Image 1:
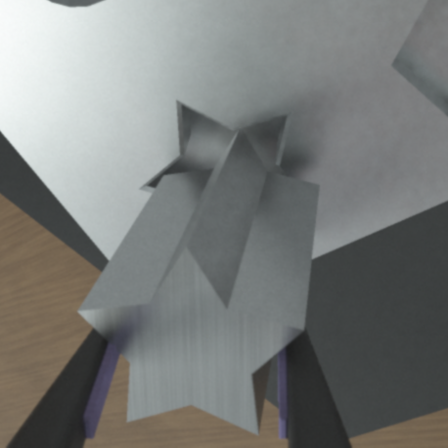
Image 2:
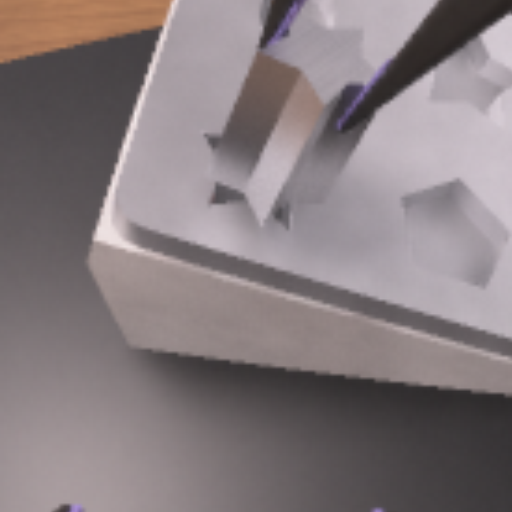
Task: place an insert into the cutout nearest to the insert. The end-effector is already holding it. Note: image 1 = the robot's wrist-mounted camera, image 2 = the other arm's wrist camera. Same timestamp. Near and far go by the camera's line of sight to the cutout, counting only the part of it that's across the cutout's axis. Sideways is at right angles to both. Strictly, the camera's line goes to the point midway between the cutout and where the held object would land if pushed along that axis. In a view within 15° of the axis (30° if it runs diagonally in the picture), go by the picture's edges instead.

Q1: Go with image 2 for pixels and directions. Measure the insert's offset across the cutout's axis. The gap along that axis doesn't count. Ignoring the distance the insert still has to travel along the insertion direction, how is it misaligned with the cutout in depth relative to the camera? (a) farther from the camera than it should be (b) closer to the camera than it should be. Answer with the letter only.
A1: b
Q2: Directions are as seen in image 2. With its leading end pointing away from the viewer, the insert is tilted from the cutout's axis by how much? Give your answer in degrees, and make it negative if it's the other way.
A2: -8
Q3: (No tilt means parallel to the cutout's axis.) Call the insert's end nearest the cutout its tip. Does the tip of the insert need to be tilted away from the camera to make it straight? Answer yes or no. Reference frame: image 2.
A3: yes
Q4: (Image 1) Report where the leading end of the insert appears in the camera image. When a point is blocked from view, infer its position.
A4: (240, 203)
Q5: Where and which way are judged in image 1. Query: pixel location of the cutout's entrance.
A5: (228, 174)
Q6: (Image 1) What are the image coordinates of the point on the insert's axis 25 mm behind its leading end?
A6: (222, 256)
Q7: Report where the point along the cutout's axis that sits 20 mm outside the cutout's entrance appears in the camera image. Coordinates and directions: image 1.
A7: (220, 221)
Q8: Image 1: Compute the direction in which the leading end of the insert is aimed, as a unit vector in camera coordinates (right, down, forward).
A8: [0.12, -0.31, 0.94]
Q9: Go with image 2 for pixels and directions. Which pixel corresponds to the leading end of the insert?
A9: (265, 175)
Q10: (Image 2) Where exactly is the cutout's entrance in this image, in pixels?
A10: (261, 168)
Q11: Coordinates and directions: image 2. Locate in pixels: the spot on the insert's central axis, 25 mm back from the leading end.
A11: (290, 124)
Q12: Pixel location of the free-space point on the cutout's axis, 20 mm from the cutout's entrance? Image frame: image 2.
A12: (279, 136)
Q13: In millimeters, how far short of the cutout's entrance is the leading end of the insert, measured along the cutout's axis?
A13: 6 mm
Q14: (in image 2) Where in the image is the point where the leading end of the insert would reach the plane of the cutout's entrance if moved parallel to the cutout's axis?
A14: (260, 184)
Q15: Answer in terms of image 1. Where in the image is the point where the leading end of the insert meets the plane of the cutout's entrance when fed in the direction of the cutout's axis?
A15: (242, 190)
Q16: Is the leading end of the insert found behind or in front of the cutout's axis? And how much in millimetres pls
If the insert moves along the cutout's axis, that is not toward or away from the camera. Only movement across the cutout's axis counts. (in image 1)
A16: 4 mm behind
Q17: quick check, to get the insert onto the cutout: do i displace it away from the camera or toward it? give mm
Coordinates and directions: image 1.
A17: toward the camera, 4 mm
